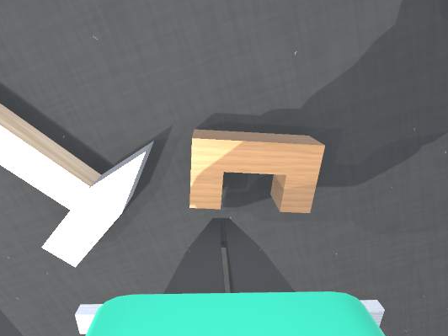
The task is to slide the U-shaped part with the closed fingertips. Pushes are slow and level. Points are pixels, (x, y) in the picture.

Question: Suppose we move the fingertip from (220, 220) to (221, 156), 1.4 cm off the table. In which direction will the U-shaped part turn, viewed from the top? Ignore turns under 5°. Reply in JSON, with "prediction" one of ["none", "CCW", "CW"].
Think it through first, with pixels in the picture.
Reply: In the picture, it goes mostly up.
The center of mass is at (251, 165).
The push's line passes left of the center of mass.
Pushing up, left of the center of mass, turns it clockwise.
Answer: {"prediction": "CW"}
